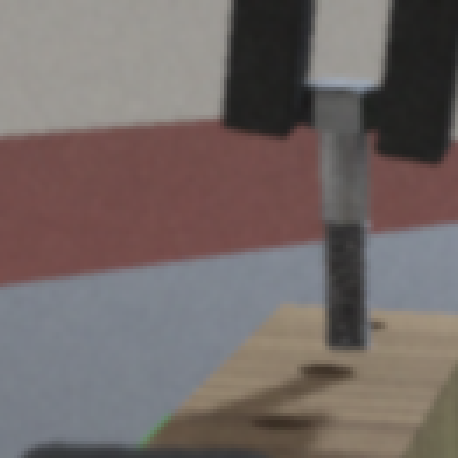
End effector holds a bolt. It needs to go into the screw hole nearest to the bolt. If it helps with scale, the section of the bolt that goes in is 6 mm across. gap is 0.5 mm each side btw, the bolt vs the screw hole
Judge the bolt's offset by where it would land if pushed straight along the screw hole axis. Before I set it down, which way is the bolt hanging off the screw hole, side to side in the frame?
Right

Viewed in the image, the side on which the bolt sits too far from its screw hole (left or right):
Right
